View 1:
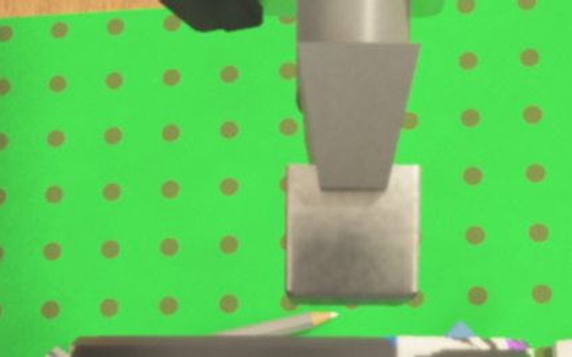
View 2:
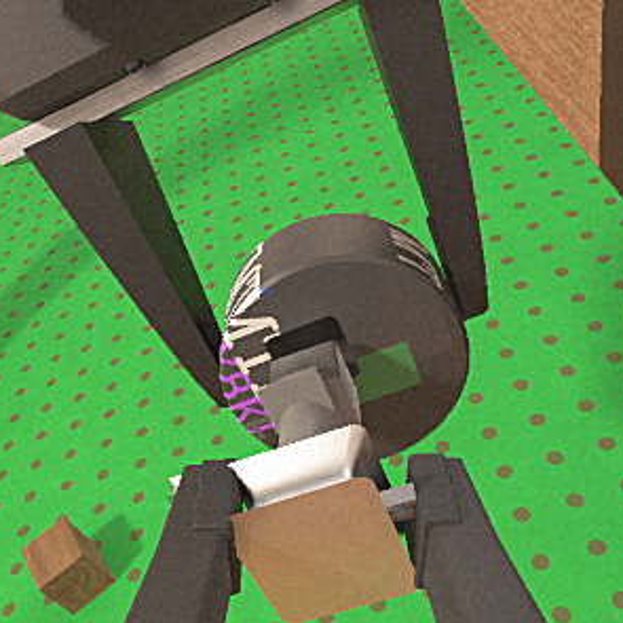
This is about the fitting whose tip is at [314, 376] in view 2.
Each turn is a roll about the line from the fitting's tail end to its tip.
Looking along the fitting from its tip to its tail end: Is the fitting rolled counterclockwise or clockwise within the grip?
clockwise
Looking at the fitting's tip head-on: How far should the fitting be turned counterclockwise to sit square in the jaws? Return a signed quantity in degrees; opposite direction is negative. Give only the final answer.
+21
